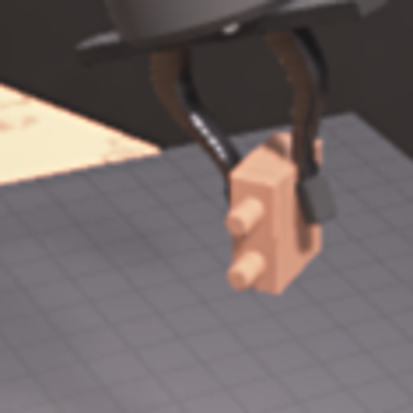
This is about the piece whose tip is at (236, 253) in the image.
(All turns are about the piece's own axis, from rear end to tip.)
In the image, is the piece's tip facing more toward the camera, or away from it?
toward
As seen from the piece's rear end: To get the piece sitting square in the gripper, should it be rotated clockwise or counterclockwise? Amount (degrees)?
clockwise, 24 degrees
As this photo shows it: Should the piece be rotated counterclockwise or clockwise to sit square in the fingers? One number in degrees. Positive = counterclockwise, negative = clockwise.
24
